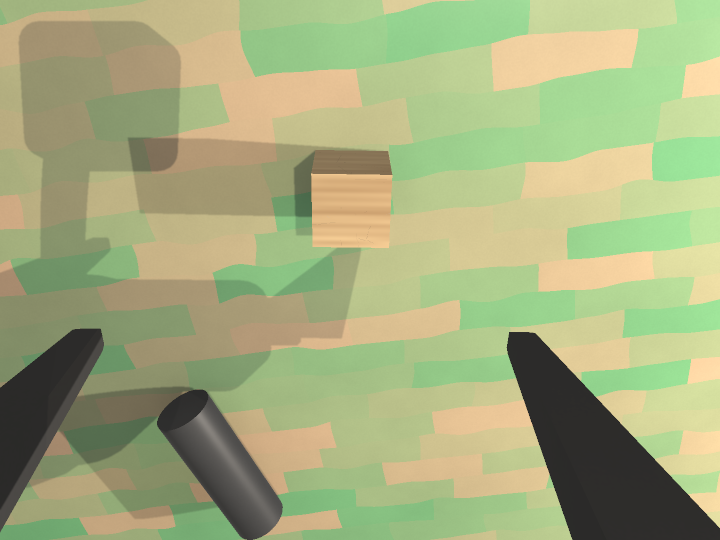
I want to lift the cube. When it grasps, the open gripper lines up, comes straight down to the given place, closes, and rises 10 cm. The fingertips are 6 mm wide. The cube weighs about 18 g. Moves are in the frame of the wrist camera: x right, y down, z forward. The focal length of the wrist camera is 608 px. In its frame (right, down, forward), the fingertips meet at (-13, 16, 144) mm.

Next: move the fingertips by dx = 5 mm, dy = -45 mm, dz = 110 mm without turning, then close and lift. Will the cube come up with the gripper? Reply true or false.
true

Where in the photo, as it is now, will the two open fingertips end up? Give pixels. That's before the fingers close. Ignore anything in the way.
(225, 200) and (455, 203)

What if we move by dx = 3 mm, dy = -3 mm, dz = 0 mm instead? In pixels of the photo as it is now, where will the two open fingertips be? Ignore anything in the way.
(114, 324) and (519, 327)
